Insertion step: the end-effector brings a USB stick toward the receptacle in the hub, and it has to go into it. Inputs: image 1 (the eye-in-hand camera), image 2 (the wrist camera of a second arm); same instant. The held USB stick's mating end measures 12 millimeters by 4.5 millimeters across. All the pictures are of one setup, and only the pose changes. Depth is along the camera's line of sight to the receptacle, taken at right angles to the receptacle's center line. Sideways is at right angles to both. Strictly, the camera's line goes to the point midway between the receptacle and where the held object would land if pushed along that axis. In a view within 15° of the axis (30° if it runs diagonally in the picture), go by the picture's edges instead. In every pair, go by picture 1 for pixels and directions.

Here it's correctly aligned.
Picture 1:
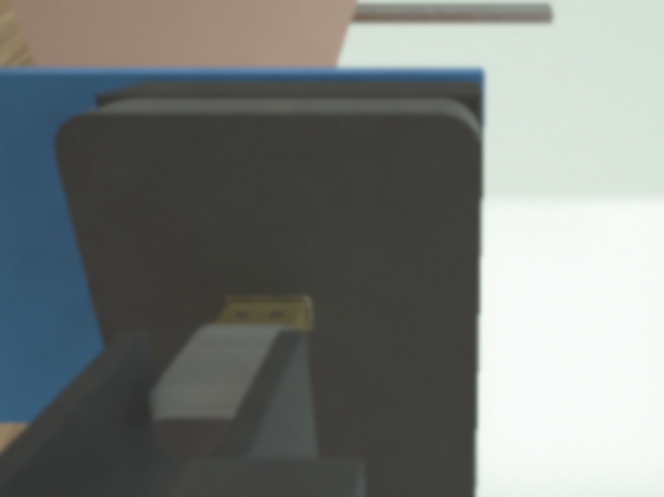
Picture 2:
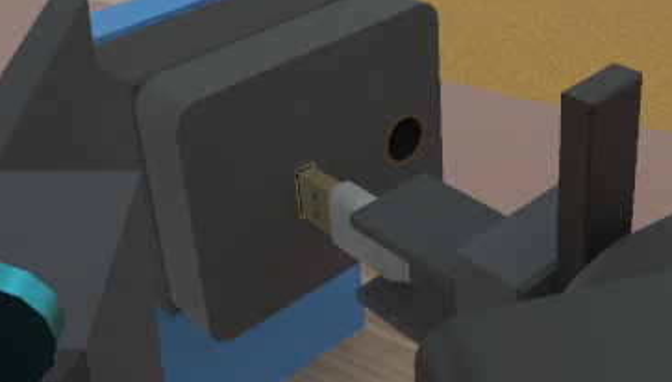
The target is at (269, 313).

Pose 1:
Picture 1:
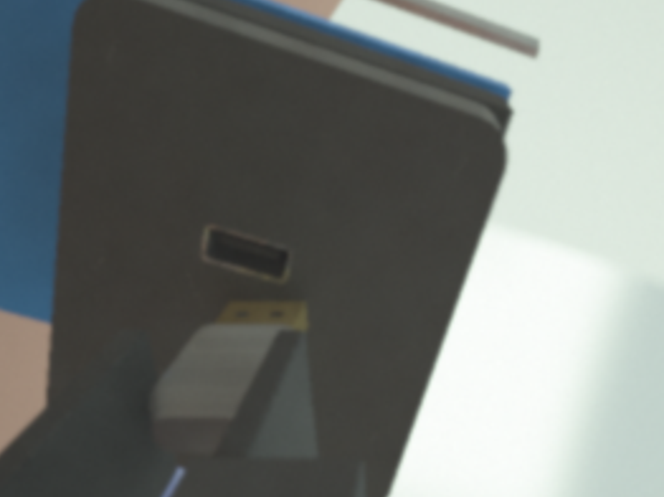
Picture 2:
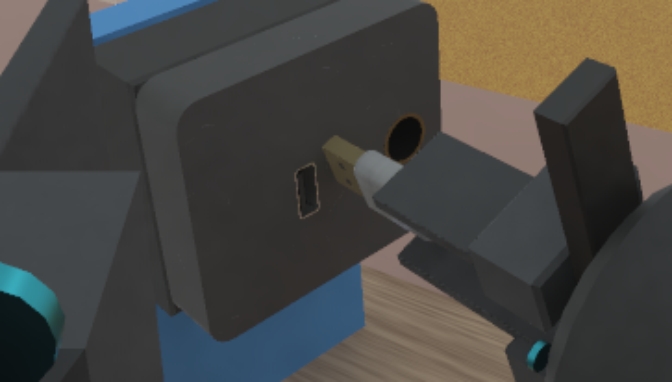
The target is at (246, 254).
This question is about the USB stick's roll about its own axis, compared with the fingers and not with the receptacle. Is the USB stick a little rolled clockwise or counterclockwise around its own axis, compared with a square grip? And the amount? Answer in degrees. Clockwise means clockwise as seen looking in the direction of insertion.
0°
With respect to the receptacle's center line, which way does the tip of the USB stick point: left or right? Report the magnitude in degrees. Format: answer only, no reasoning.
0°
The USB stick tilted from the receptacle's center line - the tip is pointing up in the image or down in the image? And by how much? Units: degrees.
0°
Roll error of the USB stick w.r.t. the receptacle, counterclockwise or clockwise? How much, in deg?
18° counterclockwise
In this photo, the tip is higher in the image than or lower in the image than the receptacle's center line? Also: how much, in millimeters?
10 mm lower
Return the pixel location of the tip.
(269, 313)
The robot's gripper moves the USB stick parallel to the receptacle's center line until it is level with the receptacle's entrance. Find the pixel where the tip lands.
(270, 311)
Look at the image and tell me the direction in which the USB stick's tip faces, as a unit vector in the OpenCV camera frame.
[0.00, -0.47, 0.88]

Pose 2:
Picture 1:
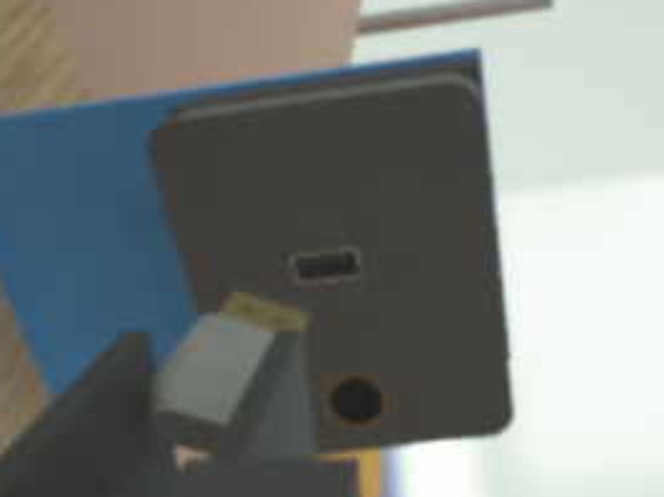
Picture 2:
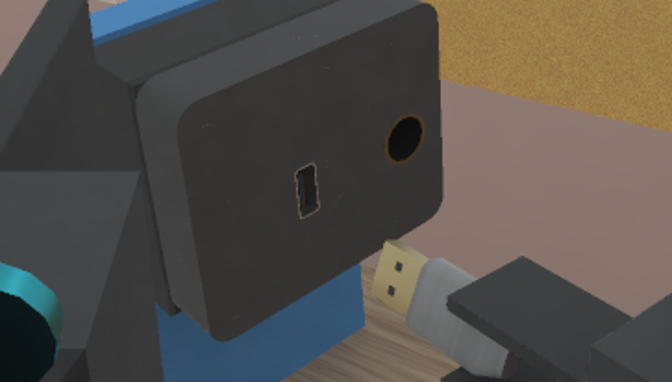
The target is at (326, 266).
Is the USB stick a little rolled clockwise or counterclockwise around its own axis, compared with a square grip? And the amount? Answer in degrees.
20° clockwise
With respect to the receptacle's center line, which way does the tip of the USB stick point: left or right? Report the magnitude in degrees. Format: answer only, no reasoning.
0°
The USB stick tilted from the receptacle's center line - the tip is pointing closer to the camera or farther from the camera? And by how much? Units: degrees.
0°
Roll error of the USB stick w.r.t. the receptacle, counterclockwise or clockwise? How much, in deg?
27° clockwise
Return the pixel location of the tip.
(268, 313)
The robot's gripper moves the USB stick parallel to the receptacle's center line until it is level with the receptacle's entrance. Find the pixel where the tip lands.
(301, 257)
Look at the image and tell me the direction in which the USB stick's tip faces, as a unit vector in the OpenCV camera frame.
[0.00, -0.47, 0.88]

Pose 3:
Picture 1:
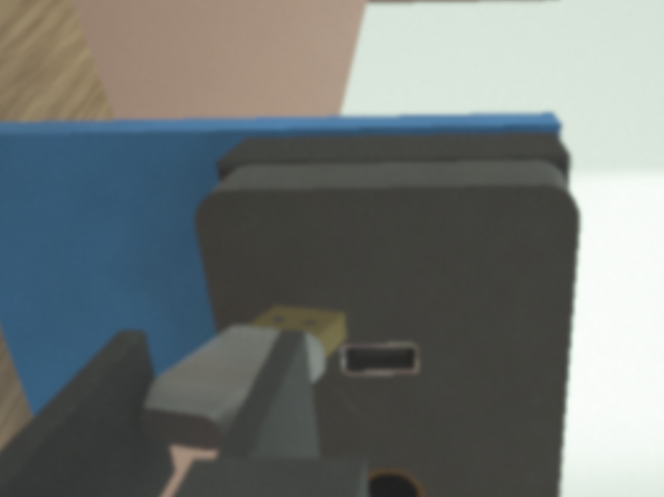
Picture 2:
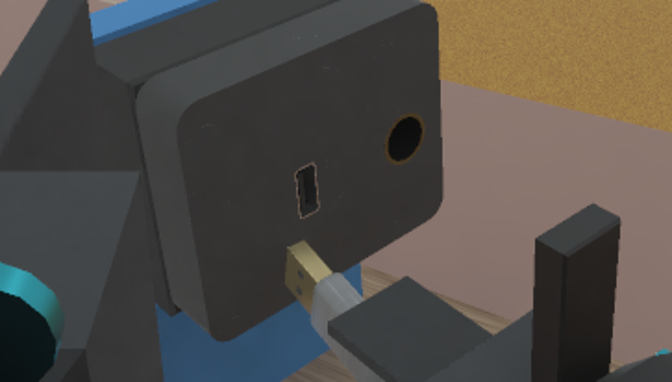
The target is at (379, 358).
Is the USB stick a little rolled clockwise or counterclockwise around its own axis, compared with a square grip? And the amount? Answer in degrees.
1° clockwise
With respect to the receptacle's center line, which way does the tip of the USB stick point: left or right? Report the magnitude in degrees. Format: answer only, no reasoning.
15° right
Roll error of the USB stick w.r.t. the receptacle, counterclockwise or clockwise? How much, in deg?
1° clockwise
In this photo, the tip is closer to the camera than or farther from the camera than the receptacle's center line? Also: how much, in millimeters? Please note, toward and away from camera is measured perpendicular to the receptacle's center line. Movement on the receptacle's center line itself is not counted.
7 mm closer
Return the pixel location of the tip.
(310, 321)
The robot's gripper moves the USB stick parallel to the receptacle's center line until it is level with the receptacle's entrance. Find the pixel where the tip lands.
(318, 302)
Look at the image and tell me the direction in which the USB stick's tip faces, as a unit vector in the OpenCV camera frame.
[0.25, -0.41, 0.88]

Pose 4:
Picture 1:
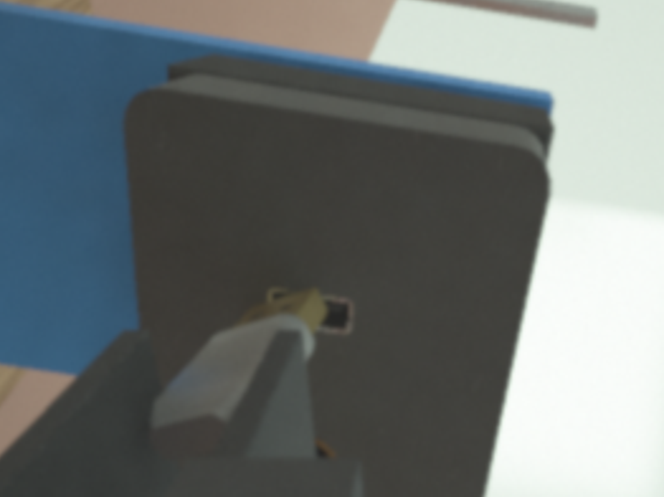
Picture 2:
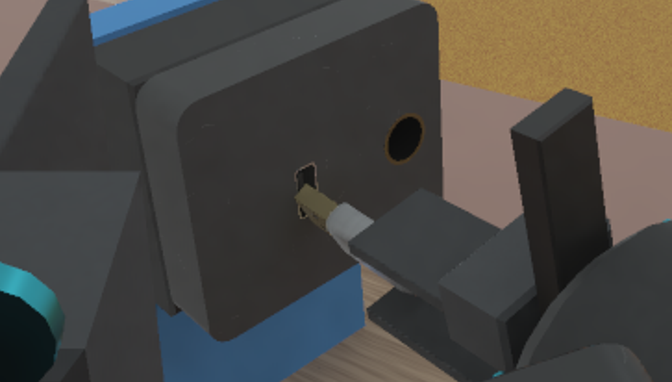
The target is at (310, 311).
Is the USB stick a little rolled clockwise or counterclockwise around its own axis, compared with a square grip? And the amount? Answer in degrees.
20° counterclockwise
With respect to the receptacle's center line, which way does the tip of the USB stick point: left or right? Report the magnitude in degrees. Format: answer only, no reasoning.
3° right
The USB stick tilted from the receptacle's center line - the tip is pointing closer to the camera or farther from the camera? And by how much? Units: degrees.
3° closer
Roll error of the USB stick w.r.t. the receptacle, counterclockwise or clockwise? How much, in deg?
28° counterclockwise
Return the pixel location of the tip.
(289, 309)
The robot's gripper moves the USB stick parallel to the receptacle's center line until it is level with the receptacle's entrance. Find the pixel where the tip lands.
(290, 308)
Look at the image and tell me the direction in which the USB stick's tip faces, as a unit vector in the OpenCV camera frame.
[0.12, -0.49, 0.86]

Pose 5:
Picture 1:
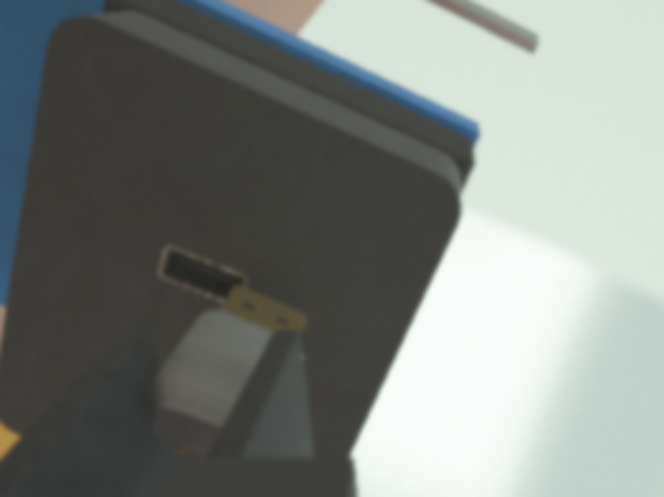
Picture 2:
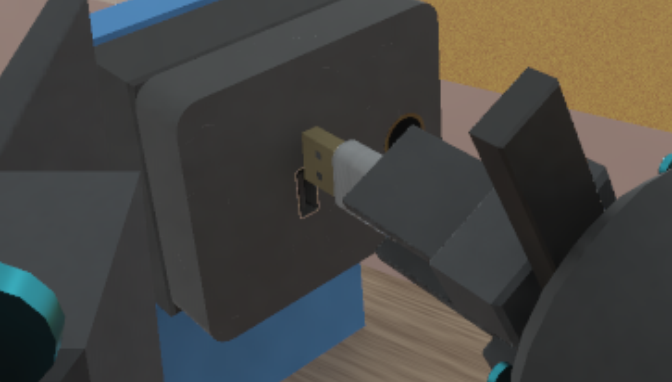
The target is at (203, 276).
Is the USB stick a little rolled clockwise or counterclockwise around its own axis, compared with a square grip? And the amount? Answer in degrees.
26° clockwise
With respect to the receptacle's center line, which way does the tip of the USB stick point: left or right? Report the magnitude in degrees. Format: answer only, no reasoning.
0°
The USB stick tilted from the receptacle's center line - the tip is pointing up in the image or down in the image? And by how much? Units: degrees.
0°
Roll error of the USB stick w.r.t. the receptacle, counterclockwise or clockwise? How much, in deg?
2° clockwise
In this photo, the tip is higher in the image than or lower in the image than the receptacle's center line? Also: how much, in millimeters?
5 mm lower
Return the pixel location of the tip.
(268, 310)
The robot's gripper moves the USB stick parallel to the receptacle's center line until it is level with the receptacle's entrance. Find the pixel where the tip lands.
(272, 303)
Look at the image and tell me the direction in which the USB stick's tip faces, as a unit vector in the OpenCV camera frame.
[0.00, -0.48, 0.87]
